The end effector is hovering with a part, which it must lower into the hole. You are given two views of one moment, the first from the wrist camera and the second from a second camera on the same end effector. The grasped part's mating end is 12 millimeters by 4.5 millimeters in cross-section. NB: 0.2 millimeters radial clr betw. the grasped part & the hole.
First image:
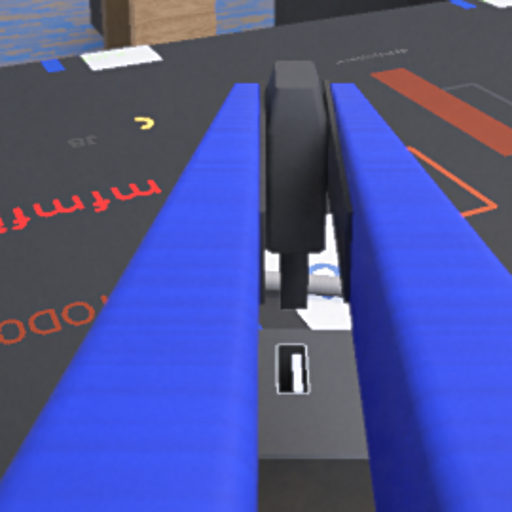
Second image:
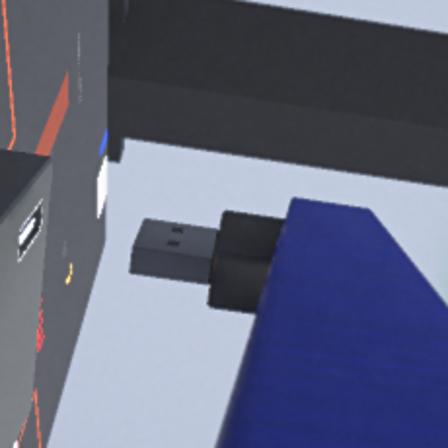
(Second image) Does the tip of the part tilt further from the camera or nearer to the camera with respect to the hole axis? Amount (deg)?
0°
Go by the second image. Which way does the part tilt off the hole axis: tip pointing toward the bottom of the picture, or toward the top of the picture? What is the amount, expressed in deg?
0°
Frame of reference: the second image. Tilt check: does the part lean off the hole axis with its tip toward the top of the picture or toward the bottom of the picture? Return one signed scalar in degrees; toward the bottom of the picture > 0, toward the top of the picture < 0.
0
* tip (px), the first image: (293, 289)
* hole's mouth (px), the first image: (292, 368)
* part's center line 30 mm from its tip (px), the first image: (295, 124)
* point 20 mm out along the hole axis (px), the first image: (293, 268)
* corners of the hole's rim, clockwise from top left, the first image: (277, 345), (305, 345), (308, 393), (278, 393)
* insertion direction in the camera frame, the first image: [0.00, 0.95, 0.31]
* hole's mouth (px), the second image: (30, 229)
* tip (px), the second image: (136, 244)
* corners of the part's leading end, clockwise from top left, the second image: (143, 216), (140, 243), (128, 274), (131, 246)
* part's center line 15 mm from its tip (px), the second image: (234, 259)
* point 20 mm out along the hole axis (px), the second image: (162, 248)
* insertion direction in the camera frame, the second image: [-0.99, -0.15, -0.05]
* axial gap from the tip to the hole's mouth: 16 mm
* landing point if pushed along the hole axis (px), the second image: (30, 229)
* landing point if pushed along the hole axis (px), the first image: (292, 369)
